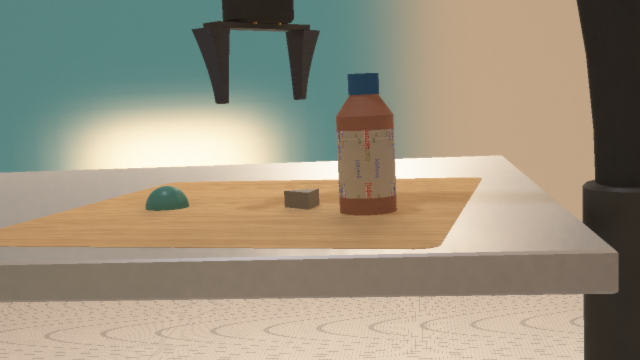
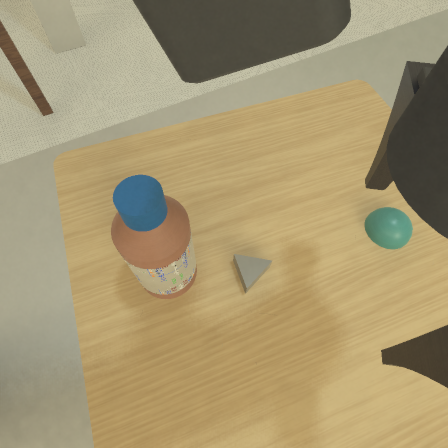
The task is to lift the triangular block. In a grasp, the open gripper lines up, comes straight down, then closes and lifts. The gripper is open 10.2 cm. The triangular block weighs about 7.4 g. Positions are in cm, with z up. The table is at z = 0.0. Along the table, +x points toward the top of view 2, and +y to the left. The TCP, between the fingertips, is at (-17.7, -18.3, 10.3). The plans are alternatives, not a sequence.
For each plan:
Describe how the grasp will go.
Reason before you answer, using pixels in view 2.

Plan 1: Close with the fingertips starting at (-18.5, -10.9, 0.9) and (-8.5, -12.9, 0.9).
Open fingertips: (245, 311) and (262, 209)
Their height above the table: 0.9 cm
Way in: clear.
The fingers overlap it by 0.7 cm from their tips.
Width at the pads: 2.8 cm
Once gripped, the pads press on it head-on.
Weight: about 7.4 g
Center of mass: (250, 270), 0.4 cm horizontally from the middle of where it's gripped
The pads can hold that.
Answer: It's held firmly, and lifts cleanly.

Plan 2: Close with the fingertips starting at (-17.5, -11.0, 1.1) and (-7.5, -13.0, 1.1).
Open fingertips: (246, 298) and (262, 199)
Their height above the table: 1.1 cm
Way in: clear.
The fingers overlap it by 0.5 cm from their tips.
Width at the pads: 2.9 cm
Once gripped, the pads press on it head-on.
Weight: about 7.4 g
Center of mass: (250, 270), 0.4 cm horizontally from the middle of where it's gripped
The pads can hold that.
Answer: It's held firmly, and lifts cleanly.

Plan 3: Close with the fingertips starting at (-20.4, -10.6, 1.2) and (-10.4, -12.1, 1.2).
Open fingertips: (243, 334) and (256, 223)
Their height above the table: 1.2 cm
Way in: clear.
The fingers overlap it by 0.4 cm from their tips.
Width at the pads: 2.8 cm
Once gripped, the pads press on it head-on.
Weight: about 7.4 g
Center of mass: (250, 270), 0.3 cm horizontally from the middle of where it's gripped
The pads can hold that.
Answer: It's held firmly, and lifts cleanly.

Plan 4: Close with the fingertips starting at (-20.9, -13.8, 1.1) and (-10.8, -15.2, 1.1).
Open fingertips: (282, 341) and (287, 229)
Their height above the table: 1.1 cm
Way in: clear.
Between the pads: nothing. They close 0.7 cm to the side of it.
Answer: The fingers miss it, and close on air.

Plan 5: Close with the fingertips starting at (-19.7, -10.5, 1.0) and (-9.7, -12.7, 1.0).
Open fingertips: (241, 325) and (260, 219)
Their height above the table: 1.0 cm
Way in: clear.
The fingers overlap it by 0.6 cm from their tips.
Width at the pads: 2.9 cm
Once gripped, the pads press on it head-on.
Weight: about 7.4 g
Center of mass: (250, 270), 0.4 cm horizontally from the middle of where it's gripped
The pads can hold that.
Answer: It's held firmly, and lifts cleanly.

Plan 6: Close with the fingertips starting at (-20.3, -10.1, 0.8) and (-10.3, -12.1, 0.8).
Open fingertips: (236, 334) and (255, 226)
Their height above the table: 0.8 cm
Way in: clear.
The fingers overlap it by 0.8 cm from their tips.
Width at the pads: 2.8 cm
Once gripped, the pads press on it head-on.
Weight: about 7.4 g
Center of mass: (250, 270), 0.4 cm horizontally from the middle of where it's gripped
The pads can hold that.
Answer: It's held firmly, and lifts cleanly.

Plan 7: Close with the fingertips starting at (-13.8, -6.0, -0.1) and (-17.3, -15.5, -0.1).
Open fingertips: (190, 262) and (296, 299)
Their height above the table: -0.1 cm
Way in: a finger hits the bottle at (161, 185).
Answer: A finger hits the bottle on the way in.
